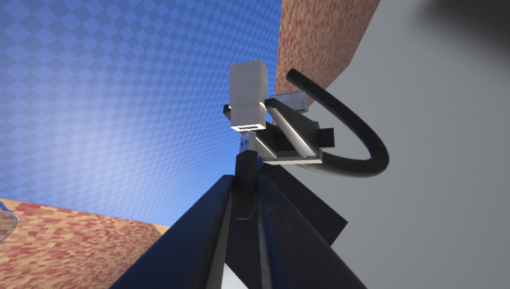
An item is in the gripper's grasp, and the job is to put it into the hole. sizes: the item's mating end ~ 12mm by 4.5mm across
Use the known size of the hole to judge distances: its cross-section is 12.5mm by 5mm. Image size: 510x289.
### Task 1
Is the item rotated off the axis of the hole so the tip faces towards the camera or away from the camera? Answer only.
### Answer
away
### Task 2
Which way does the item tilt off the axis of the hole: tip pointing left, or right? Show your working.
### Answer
Tip at (248, 134)
30 mm back along its center line: (244, 184)
If it were straight, that would be at (248, 185)
The difference has a component of 3.2 px left
At about 1.76 px/mm, that's 3.2 / 1.76 = 1.8 mm
Its rear end leans asin(1.8 / 30) = 3° that way, so its tip points right
So: right
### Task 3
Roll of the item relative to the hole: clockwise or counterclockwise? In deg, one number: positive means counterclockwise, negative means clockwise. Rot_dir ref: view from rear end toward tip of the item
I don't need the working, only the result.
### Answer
40
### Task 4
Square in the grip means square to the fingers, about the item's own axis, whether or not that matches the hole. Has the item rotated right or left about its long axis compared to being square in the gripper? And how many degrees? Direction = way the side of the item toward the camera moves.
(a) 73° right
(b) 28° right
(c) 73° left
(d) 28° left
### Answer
b
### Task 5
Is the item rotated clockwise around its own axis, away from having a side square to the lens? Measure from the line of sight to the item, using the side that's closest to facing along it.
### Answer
yes
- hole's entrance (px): (248, 127)
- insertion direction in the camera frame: [0.00, -0.98, 0.19]
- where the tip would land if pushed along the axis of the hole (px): (248, 126)
